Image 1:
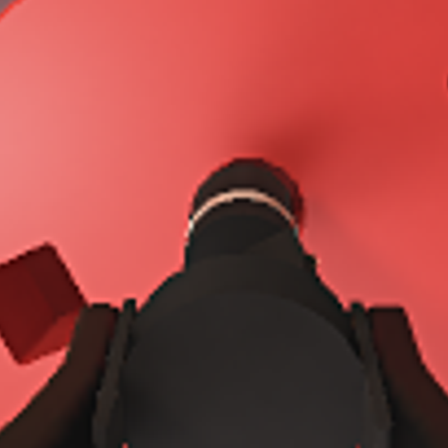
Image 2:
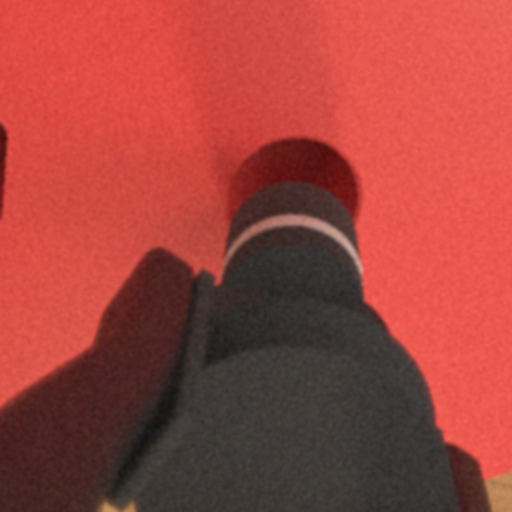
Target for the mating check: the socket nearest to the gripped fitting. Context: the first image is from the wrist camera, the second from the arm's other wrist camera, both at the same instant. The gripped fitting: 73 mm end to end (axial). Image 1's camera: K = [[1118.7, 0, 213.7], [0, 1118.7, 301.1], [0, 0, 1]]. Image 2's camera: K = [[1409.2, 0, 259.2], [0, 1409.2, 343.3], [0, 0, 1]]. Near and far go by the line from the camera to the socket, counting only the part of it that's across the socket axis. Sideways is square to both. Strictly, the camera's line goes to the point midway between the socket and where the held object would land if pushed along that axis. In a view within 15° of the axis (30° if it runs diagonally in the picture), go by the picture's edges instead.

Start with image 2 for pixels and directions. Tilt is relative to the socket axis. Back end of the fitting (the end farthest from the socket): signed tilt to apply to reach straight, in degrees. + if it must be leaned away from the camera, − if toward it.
8°

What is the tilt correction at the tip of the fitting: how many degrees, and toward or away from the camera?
8° toward the camera

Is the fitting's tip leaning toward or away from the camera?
It's leaning away from the camera.

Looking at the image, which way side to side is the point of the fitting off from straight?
Right

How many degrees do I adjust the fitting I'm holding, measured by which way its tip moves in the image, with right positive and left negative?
-6°

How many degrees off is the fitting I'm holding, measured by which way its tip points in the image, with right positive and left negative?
6°

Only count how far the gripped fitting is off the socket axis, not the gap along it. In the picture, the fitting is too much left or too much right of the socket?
Too much left

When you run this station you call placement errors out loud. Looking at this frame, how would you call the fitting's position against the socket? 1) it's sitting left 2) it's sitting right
1

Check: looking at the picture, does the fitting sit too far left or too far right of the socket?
Too far left

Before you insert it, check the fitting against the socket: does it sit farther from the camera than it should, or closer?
Farther

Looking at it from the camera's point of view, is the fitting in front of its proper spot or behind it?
behind
